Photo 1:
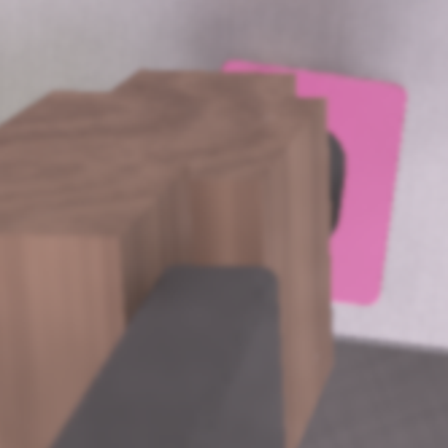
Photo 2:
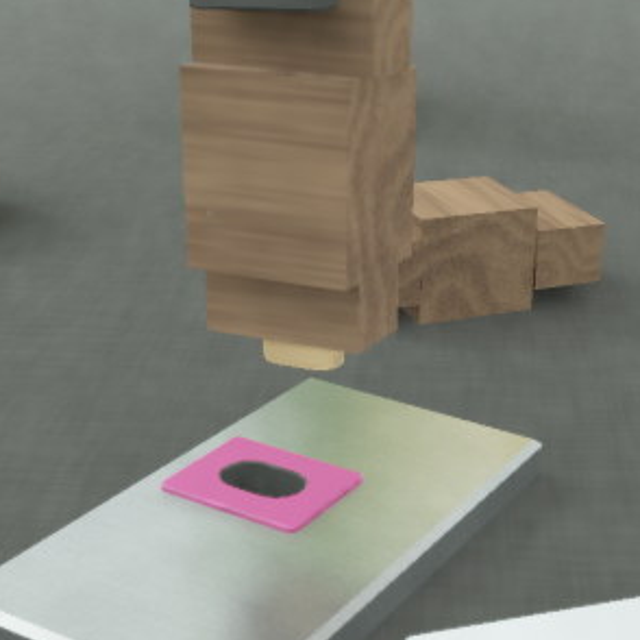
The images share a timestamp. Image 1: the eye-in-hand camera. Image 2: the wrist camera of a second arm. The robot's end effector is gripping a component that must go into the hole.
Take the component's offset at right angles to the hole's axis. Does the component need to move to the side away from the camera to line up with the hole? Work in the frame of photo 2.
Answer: No
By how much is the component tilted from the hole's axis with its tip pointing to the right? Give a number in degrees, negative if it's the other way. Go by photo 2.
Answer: -1
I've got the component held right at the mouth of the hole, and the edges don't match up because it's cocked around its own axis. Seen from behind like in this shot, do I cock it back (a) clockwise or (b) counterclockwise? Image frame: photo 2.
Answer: a
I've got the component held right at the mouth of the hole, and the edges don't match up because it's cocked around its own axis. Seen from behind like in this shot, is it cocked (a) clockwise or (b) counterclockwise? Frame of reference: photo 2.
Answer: b
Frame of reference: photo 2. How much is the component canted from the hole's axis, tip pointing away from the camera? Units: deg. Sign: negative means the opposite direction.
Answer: -6
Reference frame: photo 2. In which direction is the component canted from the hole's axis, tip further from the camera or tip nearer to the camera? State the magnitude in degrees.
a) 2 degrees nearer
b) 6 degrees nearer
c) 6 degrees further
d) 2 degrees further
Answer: b
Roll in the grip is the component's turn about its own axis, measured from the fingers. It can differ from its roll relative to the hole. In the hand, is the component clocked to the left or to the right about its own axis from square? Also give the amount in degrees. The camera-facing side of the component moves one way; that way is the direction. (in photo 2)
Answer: 0 degrees
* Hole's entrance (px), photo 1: [301, 187]
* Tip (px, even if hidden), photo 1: [234, 183]
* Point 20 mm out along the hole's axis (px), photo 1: [286, 227]
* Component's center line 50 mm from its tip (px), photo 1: [108, 336]
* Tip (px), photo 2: [303, 360]
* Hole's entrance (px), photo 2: [263, 478]
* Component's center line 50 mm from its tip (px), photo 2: [302, 74]
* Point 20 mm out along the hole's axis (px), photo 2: [259, 382]
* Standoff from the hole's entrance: 23 mm
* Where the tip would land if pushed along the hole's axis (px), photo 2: [306, 472]
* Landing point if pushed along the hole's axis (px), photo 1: [257, 140]
